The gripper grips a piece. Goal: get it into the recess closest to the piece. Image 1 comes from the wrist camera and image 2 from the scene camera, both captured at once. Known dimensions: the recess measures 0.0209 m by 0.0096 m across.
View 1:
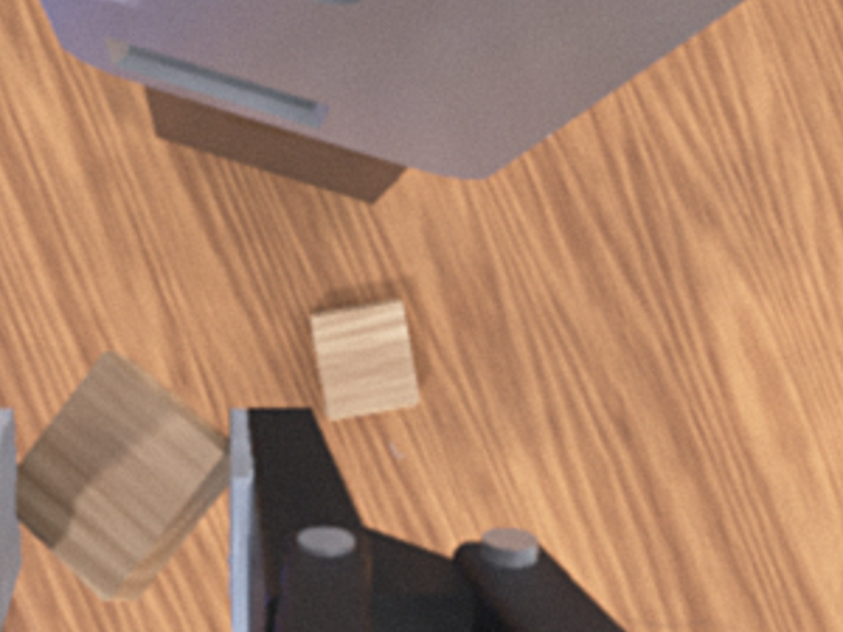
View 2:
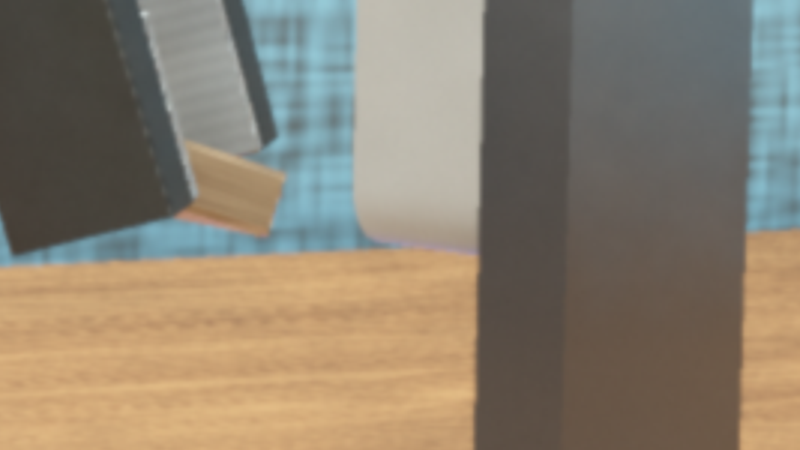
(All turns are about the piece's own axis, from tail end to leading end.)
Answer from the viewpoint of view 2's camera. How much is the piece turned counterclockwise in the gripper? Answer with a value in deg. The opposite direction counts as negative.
-26
